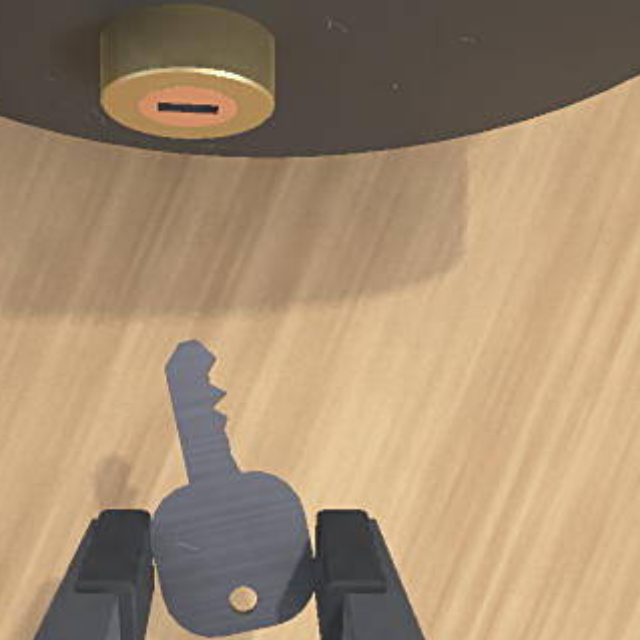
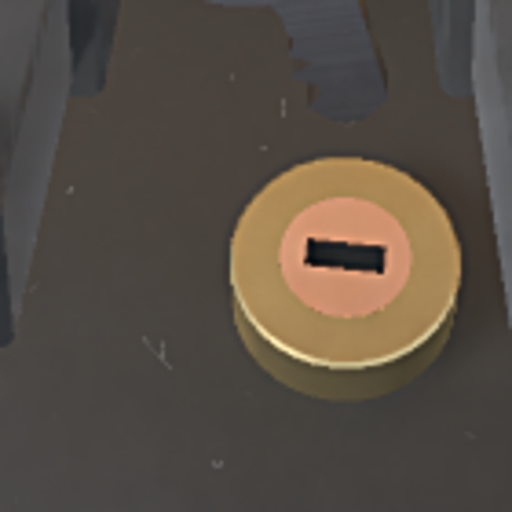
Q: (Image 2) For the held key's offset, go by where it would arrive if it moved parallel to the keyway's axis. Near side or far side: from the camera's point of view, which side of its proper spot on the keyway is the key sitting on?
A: Near side
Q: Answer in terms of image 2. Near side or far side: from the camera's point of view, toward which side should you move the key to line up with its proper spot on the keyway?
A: Far side
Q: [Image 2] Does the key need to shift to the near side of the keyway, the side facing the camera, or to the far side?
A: far
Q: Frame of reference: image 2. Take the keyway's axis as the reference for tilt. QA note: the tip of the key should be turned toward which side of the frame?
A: Left
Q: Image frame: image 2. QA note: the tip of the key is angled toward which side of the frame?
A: Right
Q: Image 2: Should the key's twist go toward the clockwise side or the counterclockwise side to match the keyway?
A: clockwise
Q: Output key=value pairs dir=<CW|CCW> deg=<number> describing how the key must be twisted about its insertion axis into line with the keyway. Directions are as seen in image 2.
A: dir=CW deg=7
